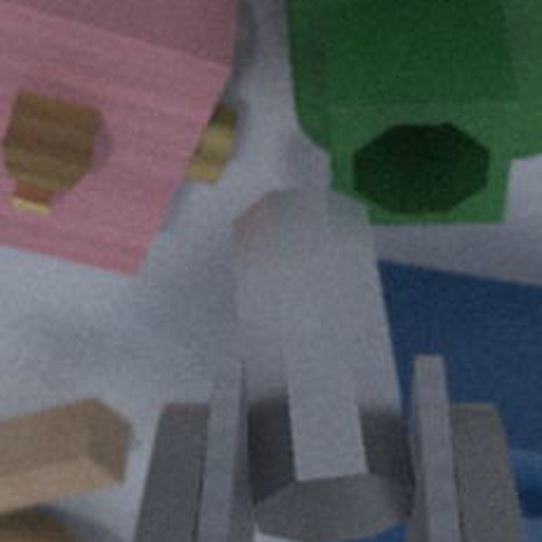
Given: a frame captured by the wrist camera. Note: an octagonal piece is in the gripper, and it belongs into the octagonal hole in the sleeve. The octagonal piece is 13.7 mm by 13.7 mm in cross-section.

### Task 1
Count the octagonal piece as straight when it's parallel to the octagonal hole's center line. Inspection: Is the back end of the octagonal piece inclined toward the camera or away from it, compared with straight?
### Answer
The back end is inclined 2° away from the camera.
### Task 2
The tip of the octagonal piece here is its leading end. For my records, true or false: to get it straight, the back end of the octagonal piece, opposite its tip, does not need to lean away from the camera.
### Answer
True
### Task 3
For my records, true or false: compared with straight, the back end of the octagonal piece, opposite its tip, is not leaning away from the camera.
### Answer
False
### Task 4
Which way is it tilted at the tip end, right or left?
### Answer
left
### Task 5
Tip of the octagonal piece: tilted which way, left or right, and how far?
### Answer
7° to the left
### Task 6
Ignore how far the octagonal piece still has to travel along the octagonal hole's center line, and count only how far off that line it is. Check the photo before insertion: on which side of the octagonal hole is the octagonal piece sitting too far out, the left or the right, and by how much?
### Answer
The left, 13.2 mm
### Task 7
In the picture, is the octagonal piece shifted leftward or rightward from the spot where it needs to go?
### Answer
It's shifted leftward.
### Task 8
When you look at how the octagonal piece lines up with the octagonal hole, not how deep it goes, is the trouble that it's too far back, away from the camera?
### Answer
No
